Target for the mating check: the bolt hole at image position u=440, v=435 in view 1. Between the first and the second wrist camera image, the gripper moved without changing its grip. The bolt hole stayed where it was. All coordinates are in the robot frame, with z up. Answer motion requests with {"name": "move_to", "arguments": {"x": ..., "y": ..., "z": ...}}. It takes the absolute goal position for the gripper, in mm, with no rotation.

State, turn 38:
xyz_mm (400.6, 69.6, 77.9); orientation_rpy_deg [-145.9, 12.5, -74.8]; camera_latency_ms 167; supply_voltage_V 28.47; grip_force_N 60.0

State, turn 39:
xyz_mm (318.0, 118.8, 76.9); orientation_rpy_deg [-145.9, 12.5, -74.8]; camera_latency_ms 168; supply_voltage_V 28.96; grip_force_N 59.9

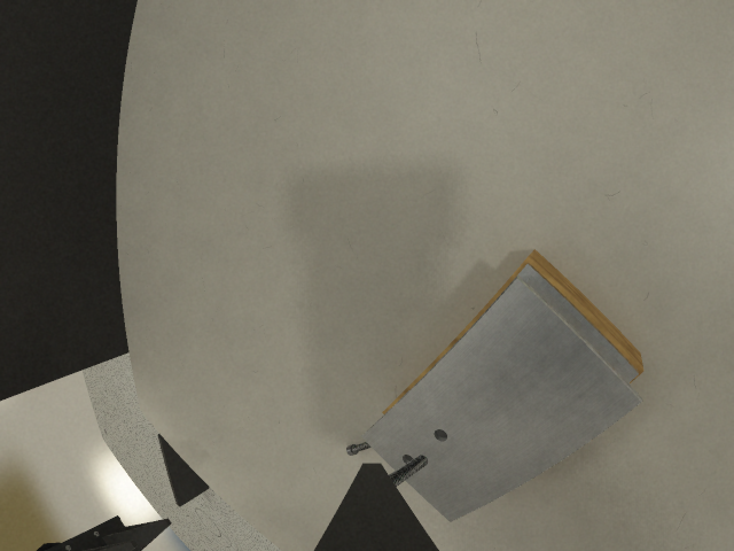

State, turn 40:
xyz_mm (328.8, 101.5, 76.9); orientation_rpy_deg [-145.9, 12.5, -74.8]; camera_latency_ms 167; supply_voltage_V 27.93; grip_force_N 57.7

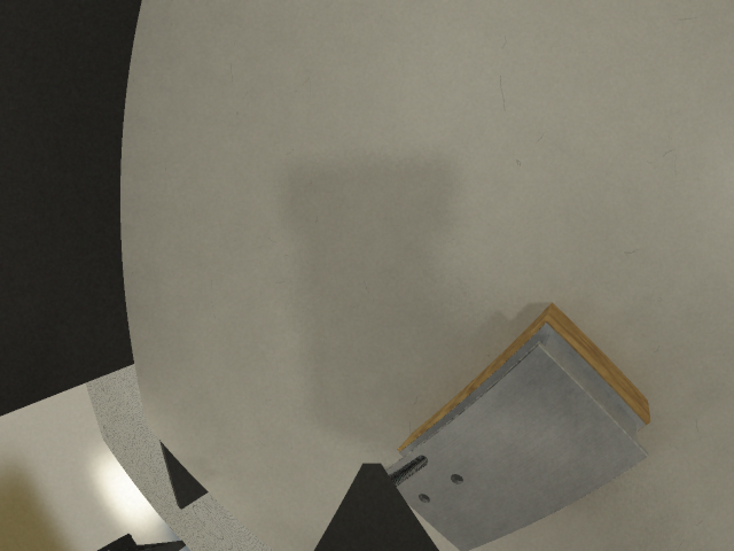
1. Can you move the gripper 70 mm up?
{"name": "move_to", "arguments": {"x": 328.8, "y": 101.5, "z": 146.9}}

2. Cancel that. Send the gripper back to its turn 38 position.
{"name": "move_to", "arguments": {"x": 400.6, "y": 69.6, "z": 77.9}}
